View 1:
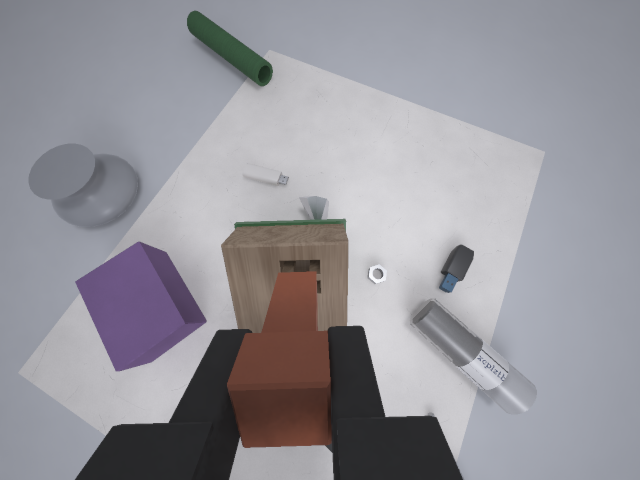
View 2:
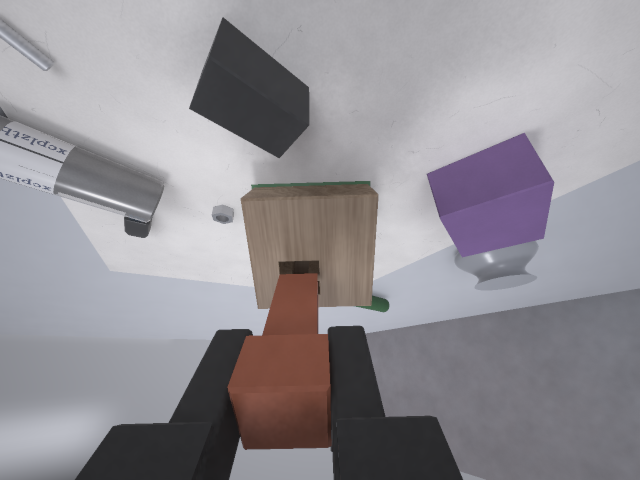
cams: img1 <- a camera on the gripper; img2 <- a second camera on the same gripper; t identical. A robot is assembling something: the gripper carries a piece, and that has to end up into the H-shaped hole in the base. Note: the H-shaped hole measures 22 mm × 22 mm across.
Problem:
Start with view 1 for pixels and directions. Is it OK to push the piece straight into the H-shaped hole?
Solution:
Yes. It's lined up and straight, so guide it straight in.
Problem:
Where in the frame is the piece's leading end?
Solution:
(298, 288)
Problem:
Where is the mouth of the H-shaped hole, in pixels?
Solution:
(300, 278)
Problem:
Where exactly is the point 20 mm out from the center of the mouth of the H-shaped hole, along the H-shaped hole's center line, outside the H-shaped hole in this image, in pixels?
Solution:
(298, 300)
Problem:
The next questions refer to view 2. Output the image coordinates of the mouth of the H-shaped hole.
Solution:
(299, 278)
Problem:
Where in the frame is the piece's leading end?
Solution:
(299, 289)
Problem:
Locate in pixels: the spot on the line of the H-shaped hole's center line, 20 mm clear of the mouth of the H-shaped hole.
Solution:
(297, 300)
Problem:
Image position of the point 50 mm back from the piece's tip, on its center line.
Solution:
(288, 376)
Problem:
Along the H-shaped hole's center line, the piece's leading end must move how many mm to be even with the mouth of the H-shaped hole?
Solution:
10.3 mm
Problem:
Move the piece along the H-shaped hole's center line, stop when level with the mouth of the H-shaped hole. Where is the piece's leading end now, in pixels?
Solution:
(300, 279)
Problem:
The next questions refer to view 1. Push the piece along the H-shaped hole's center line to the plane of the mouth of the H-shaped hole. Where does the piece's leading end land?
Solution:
(299, 277)
